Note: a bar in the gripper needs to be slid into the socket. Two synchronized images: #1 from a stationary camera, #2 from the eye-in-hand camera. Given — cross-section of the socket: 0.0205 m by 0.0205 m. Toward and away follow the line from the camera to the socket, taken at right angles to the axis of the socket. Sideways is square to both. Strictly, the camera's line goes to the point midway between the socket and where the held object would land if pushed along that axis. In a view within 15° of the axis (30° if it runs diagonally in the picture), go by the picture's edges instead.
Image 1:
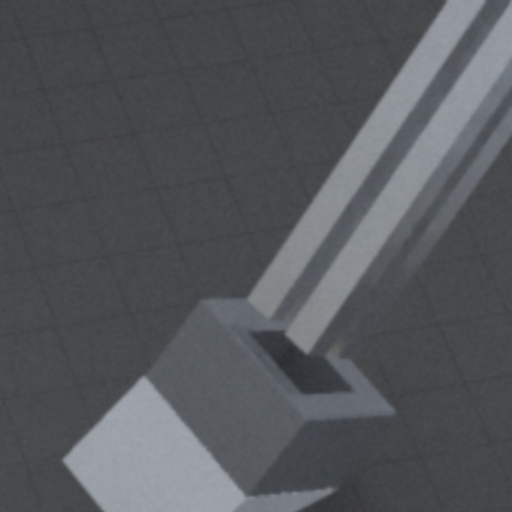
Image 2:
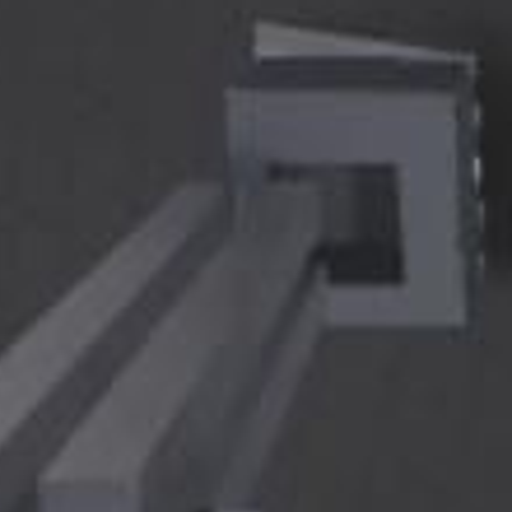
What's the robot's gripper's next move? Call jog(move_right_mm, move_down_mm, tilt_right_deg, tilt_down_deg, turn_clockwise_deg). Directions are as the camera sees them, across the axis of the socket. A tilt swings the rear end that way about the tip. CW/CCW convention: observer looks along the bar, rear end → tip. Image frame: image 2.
jog(10.2, -0.1, -6, 6, 0)
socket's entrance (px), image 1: (301, 361)
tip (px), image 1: (301, 329)
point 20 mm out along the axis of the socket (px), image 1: (352, 296)
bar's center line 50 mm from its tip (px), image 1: (428, 143)
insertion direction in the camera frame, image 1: [-0.52, 0.70, 0.50]
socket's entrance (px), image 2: (337, 225)
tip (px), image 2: (257, 247)
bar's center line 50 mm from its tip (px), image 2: (194, 340)
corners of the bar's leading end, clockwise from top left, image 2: (184, 183), (318, 182), (328, 309), (197, 311)
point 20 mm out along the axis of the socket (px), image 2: (310, 269)
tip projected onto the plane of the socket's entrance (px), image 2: (273, 226)
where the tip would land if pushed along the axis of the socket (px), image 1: (275, 363)
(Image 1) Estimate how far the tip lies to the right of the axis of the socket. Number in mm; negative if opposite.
-4.4
